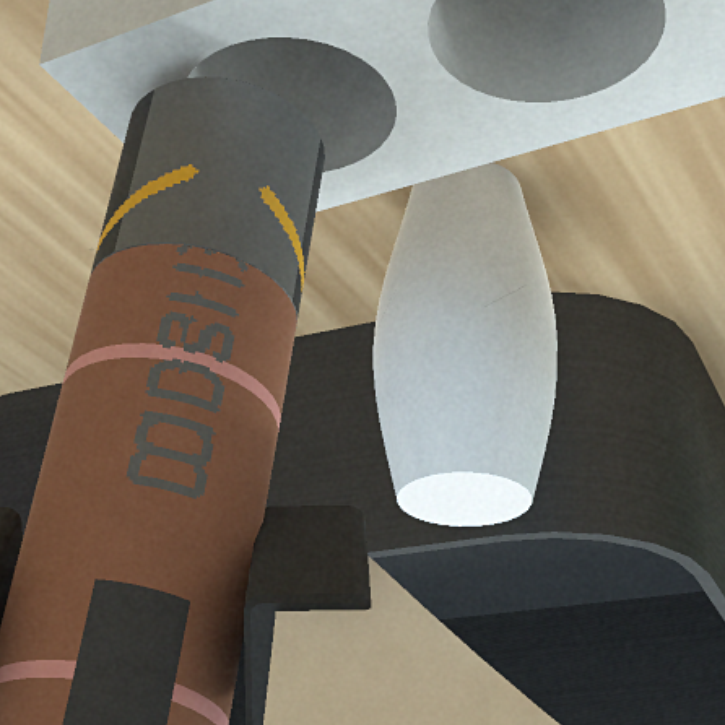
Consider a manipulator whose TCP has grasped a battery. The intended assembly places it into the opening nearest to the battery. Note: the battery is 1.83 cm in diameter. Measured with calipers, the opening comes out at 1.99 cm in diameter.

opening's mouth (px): [288, 110]
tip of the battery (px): [227, 142]
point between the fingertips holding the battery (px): [141, 573]
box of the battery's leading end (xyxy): [129, 73, 324, 204]
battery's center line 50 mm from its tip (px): [120, 649]
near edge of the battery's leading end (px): [231, 75]
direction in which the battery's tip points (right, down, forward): [0.13, -0.87, 0.48]
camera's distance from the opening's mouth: 14.2 cm
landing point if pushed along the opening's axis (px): [229, 118]
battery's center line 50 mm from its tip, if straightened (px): [179, 665]
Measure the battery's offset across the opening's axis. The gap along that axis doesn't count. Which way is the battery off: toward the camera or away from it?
Away from the camera, 2.0 mm.
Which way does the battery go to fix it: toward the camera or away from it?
Toward the camera, 2.0 mm.
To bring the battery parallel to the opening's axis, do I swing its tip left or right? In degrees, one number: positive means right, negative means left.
-5
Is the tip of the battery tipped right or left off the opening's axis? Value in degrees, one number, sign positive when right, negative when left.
5
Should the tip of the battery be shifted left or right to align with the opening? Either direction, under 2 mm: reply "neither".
right
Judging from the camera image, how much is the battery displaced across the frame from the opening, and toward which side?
5.4 mm toward the left
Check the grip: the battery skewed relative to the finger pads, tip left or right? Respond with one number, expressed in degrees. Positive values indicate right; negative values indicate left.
8
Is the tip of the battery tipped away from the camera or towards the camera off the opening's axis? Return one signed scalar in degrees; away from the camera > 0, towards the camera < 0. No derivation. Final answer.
3
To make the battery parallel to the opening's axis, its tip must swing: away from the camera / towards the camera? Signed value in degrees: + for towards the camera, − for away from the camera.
3
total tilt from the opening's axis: 6°
